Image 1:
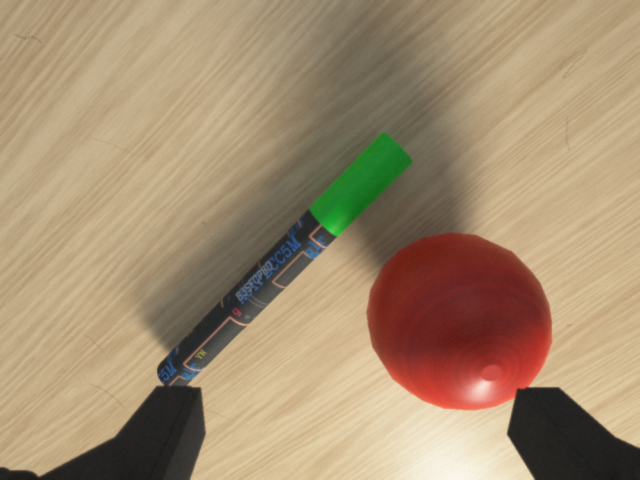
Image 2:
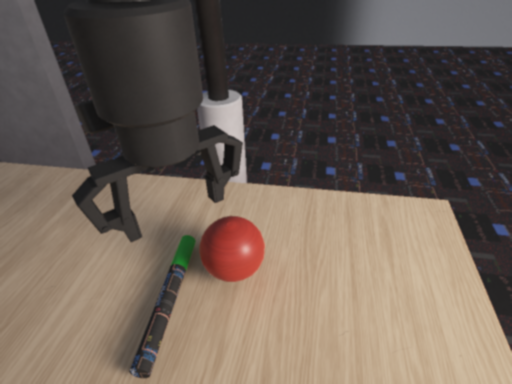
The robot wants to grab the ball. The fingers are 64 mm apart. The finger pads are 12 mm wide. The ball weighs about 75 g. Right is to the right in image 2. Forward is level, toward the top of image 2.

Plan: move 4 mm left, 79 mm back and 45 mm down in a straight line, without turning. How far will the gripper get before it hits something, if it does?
All the way
